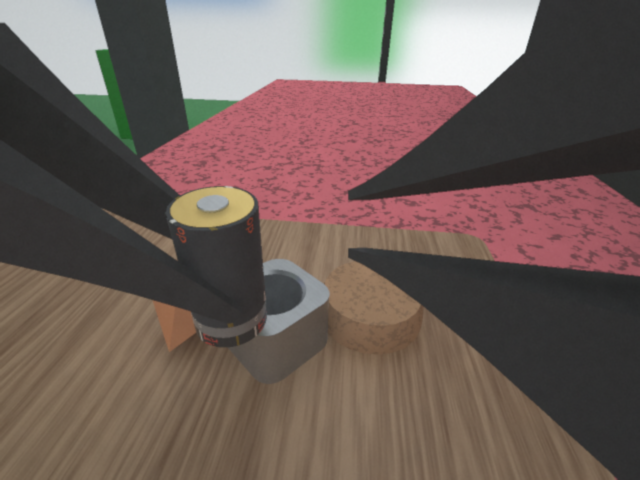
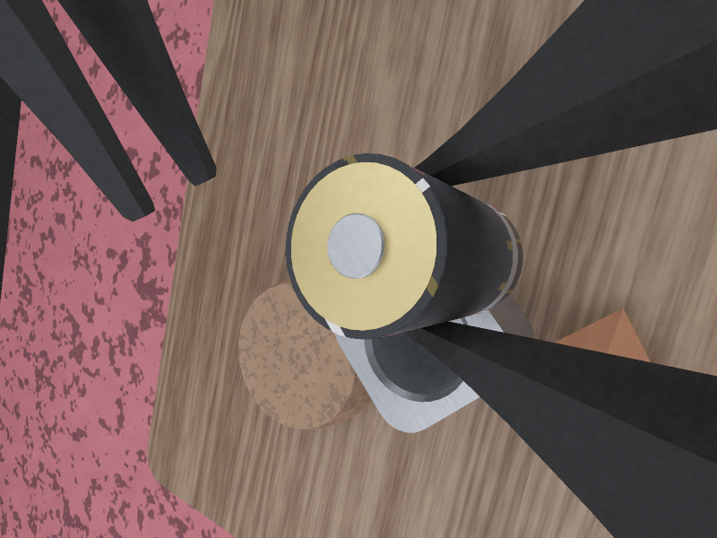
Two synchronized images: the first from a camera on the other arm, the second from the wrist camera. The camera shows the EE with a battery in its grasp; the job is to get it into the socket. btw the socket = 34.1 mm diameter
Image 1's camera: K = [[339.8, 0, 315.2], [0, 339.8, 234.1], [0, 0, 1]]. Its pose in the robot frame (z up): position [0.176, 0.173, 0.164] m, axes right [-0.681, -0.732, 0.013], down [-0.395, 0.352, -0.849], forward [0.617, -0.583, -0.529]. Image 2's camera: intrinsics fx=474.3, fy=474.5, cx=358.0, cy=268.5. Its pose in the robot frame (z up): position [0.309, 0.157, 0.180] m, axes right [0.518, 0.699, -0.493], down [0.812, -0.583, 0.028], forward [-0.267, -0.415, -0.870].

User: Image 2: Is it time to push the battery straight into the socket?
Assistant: Not yet. Tilt the battery's back end 2° toward the bottom of the picture, pivoting on its tip. Move the battery 21.4 mm toward the bottom of the picture and 25.9 mm to the far side. Then guide it straight in.
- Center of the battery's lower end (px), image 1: (231, 318)
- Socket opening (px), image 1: (272, 290)
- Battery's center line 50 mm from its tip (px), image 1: (217, 230)
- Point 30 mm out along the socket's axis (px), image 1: (269, 245)
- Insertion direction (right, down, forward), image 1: [-0.01, 0.85, 0.53]
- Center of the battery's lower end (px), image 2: (463, 257)
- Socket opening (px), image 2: (415, 343)
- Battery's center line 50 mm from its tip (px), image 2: (385, 249)
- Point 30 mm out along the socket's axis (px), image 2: (372, 361)
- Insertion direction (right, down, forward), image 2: [0.49, -0.03, 0.87]
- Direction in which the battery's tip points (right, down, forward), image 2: [0.50, 0.01, 0.87]
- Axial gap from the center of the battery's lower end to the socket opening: 8.6 mm
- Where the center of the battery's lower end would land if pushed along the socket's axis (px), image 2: (472, 257)
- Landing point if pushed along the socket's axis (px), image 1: (233, 331)
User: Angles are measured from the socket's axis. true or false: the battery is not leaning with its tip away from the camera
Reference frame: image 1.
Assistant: false
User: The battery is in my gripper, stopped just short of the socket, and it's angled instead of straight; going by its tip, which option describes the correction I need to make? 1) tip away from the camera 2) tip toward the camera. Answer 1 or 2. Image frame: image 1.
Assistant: 2
